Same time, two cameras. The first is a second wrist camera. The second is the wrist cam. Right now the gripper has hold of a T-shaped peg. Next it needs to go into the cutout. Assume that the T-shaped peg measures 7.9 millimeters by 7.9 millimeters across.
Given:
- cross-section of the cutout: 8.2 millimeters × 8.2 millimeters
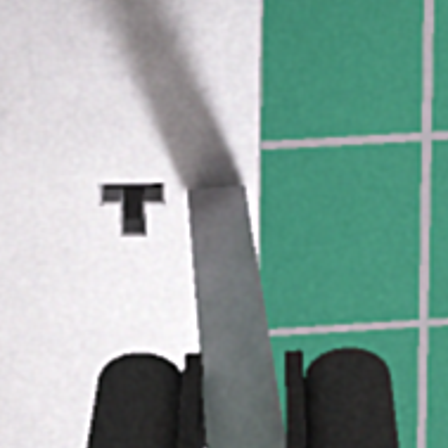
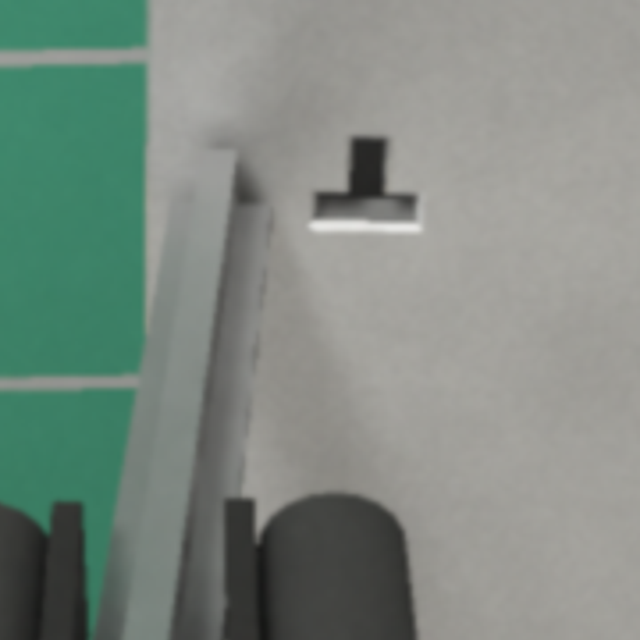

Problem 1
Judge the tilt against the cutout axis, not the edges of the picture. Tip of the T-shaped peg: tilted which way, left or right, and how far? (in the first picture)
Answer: 3.8° to the left
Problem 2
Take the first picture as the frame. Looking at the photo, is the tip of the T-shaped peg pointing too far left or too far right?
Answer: It's pointing too far left.
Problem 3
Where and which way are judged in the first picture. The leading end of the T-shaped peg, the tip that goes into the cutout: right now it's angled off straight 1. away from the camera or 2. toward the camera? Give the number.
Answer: 1
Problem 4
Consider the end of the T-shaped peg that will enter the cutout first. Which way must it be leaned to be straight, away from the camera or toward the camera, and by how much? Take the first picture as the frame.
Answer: Toward the camera, 3.1°
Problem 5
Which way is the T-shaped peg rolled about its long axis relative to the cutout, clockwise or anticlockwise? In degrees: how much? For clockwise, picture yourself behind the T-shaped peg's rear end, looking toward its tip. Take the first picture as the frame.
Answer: 1.7° anticlockwise
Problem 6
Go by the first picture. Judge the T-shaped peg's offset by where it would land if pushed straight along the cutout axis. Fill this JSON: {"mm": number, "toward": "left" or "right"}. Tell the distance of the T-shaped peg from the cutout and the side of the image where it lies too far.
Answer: {"mm": 11, "toward": "right"}
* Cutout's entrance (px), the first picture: [132, 210]
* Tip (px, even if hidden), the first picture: [217, 210]
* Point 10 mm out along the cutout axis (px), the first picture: [127, 255]
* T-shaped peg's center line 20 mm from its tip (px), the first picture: [227, 299]
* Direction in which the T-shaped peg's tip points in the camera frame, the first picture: [-0.14, -0.40, 0.90]
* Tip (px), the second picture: [221, 185]
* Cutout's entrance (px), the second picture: [368, 183]
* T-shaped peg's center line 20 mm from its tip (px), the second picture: [194, 363]
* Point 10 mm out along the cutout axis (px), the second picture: [373, 262]
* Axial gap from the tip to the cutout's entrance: 1 mm
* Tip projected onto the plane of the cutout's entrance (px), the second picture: [221, 181]
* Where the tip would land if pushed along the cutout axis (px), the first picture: [217, 208]
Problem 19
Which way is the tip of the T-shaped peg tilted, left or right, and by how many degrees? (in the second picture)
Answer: Right, 4.1 degrees
